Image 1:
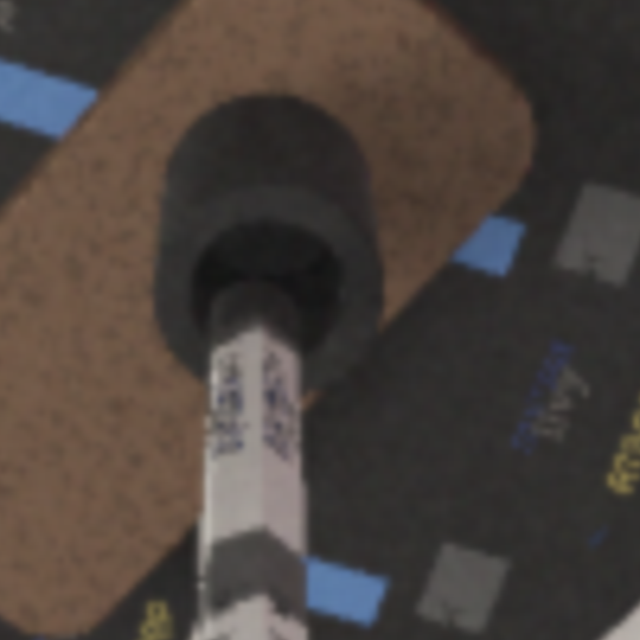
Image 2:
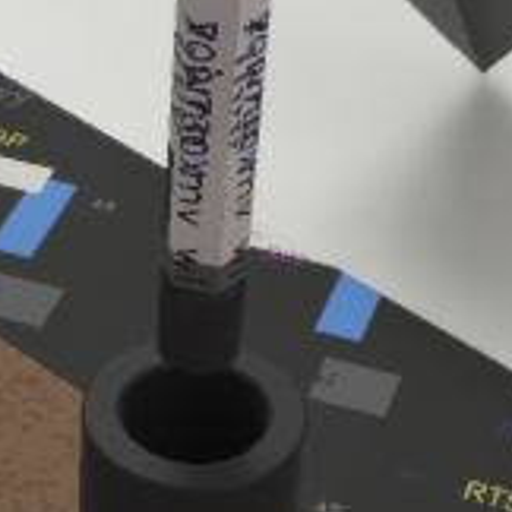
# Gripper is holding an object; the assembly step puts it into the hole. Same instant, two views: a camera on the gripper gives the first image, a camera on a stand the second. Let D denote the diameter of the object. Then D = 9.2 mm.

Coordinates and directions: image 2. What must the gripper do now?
It's lined up and straight, so guide it straight in.
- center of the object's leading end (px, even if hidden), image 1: (253, 318)
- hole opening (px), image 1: (268, 295)
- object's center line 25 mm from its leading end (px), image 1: (253, 407)
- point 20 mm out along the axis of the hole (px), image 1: (269, 363)
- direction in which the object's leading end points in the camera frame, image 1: [0.00, -0.45, 0.89]
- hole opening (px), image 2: (194, 410)
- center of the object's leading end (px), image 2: (197, 352)
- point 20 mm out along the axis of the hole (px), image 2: (203, 267)
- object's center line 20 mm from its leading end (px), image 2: (208, 204)
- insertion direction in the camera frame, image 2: [-0.04, 0.77, 0.63]
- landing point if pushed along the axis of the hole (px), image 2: (194, 400)
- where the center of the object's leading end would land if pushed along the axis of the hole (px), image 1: (253, 295)
